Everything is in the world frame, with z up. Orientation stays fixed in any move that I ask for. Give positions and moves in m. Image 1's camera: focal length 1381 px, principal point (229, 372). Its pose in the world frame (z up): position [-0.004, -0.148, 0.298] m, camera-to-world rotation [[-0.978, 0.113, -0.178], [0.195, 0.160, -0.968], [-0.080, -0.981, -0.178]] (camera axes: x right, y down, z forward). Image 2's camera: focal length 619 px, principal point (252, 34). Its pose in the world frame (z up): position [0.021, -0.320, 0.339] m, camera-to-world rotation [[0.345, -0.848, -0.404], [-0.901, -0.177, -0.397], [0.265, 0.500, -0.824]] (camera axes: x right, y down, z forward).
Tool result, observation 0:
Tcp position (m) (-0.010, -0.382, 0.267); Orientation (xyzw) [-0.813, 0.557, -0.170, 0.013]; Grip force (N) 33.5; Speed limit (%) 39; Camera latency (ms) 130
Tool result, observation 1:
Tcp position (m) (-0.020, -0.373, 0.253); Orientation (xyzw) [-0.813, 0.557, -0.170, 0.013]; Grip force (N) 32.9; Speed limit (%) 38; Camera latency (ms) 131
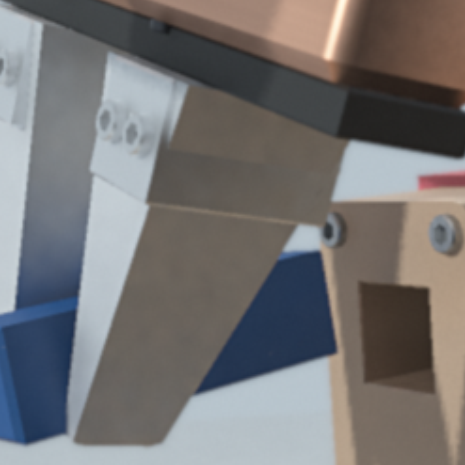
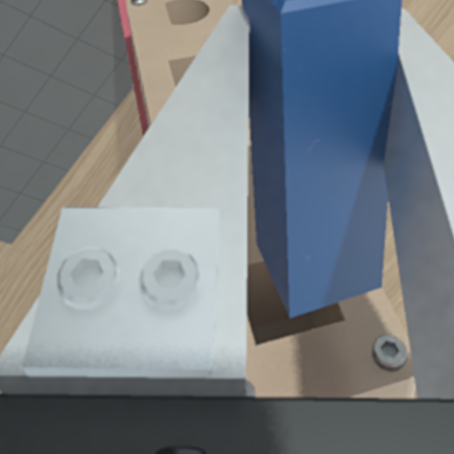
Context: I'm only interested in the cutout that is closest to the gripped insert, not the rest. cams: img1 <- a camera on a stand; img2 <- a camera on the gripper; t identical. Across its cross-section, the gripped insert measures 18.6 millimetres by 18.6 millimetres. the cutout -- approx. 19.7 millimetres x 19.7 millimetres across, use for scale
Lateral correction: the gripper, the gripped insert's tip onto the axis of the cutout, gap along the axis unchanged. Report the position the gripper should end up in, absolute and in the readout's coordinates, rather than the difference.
(-0.021, -0.370, 0.244)

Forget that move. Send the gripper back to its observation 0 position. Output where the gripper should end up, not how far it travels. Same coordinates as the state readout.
(-0.010, -0.382, 0.267)

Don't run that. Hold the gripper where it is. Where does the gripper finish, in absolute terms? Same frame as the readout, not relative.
(-0.020, -0.373, 0.253)
